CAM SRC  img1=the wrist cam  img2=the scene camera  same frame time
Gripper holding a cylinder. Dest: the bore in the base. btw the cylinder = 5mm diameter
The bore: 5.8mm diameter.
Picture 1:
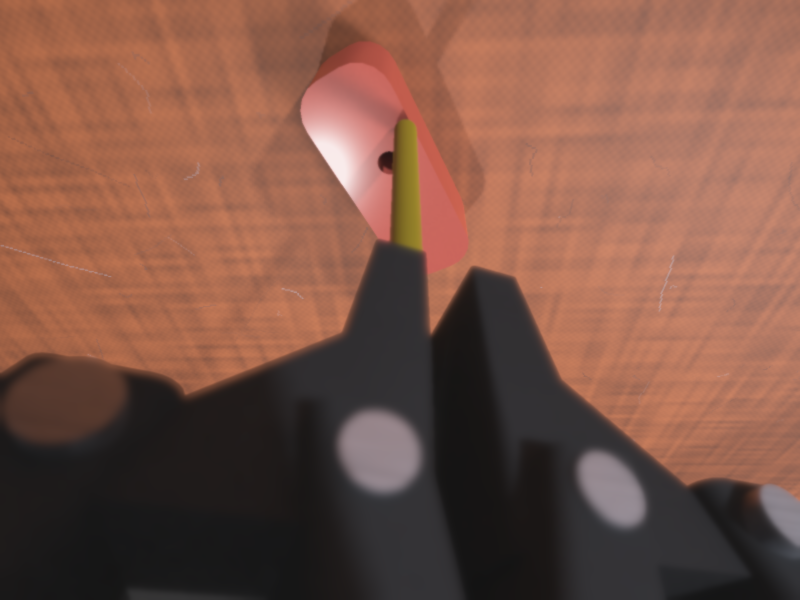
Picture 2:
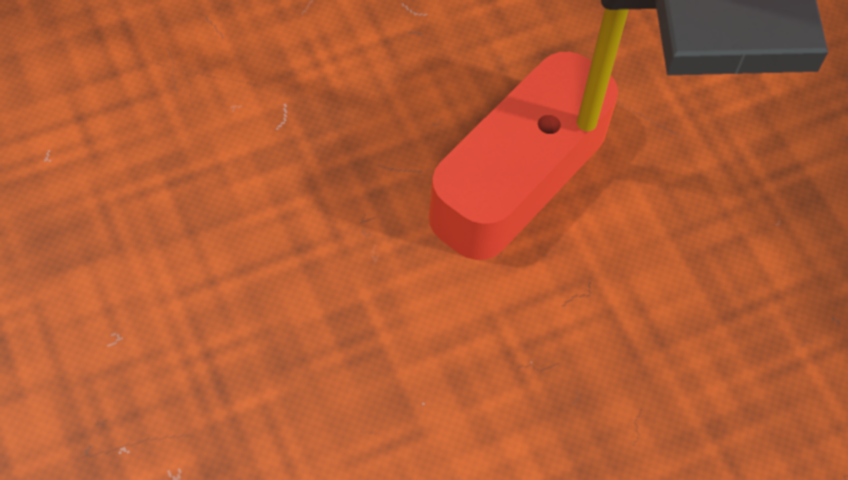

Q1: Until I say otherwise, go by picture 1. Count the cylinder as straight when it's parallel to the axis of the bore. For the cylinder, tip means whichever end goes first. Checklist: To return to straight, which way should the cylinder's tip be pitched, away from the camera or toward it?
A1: The tip should be pitched 1.6° away from the camera.

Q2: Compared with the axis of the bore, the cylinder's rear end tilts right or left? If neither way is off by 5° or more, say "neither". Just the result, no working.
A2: neither

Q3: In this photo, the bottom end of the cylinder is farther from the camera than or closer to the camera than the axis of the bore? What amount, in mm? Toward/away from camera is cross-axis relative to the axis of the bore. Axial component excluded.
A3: Closer, 8.6 mm
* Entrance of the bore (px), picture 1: (389, 163)
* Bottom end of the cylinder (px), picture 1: (405, 130)
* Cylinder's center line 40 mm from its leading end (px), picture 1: (405, 238)
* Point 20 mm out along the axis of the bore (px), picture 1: (384, 206)
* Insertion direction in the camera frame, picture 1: [0.03, -0.68, 0.73]
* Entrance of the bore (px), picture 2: (549, 124)
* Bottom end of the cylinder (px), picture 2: (586, 122)
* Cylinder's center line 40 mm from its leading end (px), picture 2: (612, 25)
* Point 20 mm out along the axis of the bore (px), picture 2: (560, 76)
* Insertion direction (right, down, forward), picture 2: [-0.05, 0.48, 0.88]
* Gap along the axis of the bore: 1.7 mm
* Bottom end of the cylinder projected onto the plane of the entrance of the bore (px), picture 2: (585, 126)
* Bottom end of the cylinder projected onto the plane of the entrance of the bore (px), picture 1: (405, 127)
